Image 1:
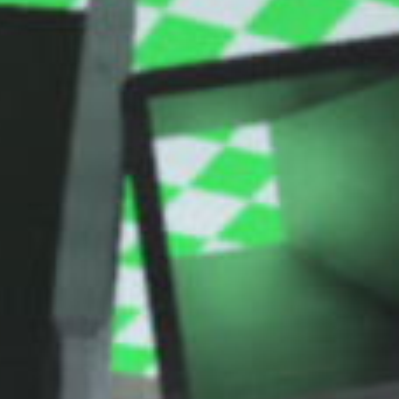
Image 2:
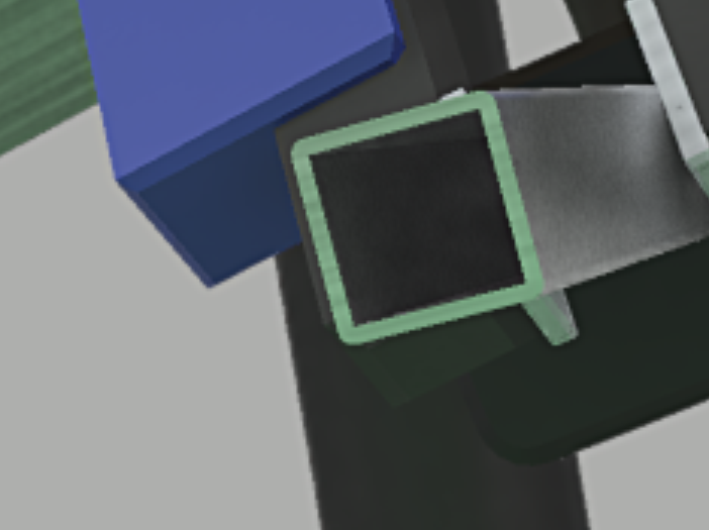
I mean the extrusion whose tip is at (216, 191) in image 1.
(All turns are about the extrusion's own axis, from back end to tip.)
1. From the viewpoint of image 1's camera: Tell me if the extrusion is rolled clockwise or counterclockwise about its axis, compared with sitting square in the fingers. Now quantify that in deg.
Counterclockwise, 12 deg
